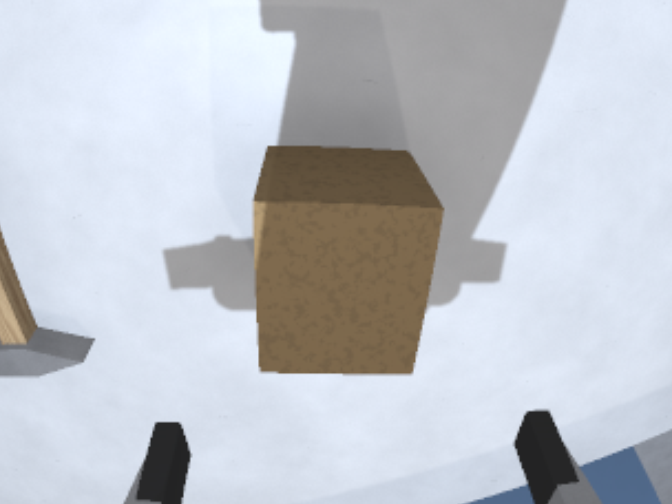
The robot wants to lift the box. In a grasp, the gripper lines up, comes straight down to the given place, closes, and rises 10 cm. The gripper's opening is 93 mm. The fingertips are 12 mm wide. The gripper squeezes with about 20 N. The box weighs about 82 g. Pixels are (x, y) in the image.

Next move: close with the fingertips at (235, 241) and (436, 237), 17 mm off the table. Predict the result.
It's held firmly, and lifts cleanly.
